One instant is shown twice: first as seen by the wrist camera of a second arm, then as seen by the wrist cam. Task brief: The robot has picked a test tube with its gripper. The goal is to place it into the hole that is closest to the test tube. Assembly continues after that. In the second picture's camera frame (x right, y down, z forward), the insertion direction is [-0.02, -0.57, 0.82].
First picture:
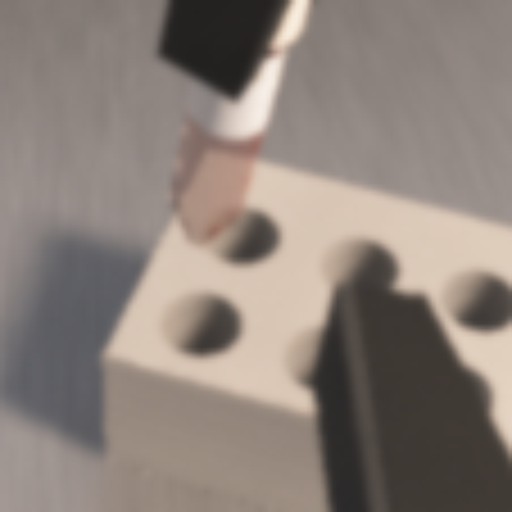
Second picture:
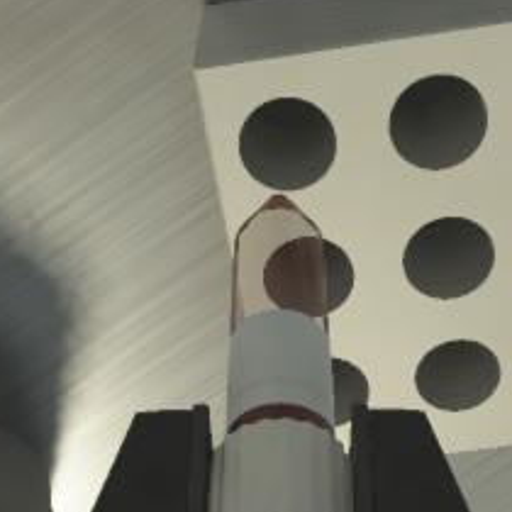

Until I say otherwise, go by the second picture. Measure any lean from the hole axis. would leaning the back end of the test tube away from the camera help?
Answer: no
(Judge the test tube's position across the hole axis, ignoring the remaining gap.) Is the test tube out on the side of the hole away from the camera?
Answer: No
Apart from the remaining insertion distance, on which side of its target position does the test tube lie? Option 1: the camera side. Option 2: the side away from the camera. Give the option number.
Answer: 1
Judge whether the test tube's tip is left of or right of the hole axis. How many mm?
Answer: left, 1.5 mm
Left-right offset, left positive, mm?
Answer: 1.5 mm
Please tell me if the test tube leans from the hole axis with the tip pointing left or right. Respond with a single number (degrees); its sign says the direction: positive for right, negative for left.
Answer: 0
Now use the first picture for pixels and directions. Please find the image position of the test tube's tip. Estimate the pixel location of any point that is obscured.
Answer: (197, 240)
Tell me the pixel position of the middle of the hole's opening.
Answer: (200, 323)
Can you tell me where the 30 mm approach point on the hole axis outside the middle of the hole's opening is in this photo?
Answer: (205, 218)
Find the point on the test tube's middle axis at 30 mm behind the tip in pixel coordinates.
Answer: (223, 129)
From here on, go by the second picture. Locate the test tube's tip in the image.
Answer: (278, 202)
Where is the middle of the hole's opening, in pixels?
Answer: (287, 145)
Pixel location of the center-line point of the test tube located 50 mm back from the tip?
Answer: (280, 431)
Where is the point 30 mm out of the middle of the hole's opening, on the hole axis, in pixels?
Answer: (289, 220)
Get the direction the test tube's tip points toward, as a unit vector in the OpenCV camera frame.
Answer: [-0.02, -0.68, 0.73]
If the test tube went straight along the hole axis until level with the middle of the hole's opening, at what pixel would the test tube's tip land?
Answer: (278, 141)
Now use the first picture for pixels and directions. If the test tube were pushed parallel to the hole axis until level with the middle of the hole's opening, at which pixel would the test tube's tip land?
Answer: (194, 327)
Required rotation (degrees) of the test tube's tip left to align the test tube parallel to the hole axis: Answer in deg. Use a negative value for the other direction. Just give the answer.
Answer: -7
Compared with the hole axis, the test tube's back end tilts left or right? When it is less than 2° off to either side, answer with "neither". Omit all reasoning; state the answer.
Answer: right
